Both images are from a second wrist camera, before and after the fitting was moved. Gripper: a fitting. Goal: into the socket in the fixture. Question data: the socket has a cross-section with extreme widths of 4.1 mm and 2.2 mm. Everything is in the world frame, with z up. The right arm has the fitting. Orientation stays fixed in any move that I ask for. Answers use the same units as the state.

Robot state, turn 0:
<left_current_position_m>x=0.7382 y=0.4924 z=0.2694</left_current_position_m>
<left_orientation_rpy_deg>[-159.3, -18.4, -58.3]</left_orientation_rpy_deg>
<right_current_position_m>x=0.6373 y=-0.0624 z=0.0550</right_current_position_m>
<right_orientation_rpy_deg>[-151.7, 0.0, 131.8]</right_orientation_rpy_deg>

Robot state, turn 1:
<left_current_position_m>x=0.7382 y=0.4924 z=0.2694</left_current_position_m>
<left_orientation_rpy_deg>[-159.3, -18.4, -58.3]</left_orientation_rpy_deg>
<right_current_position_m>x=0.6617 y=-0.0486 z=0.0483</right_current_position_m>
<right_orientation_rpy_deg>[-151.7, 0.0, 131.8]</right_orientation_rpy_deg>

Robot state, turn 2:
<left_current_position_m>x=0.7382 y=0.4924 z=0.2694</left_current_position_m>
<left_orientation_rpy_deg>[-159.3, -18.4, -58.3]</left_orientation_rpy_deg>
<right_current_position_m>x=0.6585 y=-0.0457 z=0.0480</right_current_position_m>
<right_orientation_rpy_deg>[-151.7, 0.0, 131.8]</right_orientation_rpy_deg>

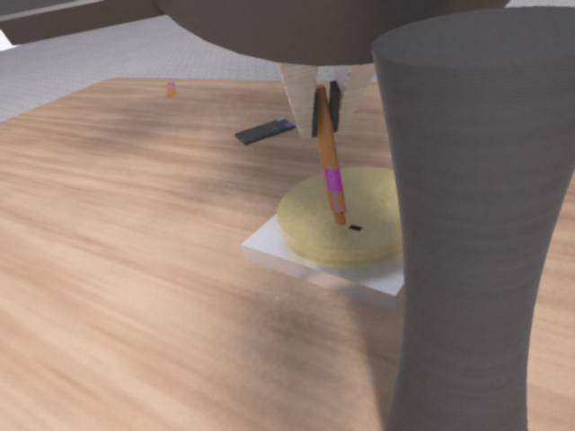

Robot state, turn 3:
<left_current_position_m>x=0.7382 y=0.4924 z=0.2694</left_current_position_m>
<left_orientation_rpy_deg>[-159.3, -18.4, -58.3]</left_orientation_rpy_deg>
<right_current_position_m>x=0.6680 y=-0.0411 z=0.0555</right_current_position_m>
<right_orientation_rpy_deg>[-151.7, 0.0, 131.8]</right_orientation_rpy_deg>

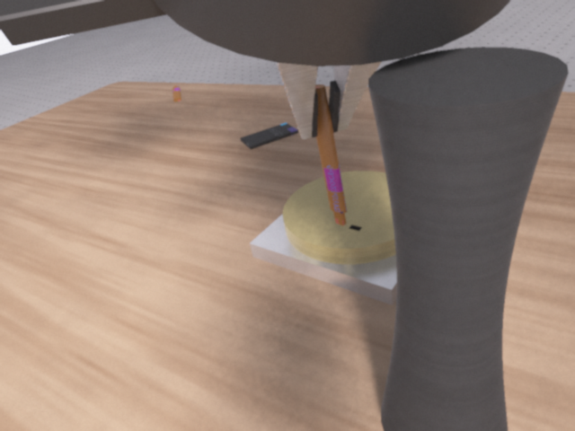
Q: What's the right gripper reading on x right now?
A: 0.6680 m

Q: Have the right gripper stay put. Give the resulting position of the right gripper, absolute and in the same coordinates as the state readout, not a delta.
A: x=0.6680 y=-0.0411 z=0.0555
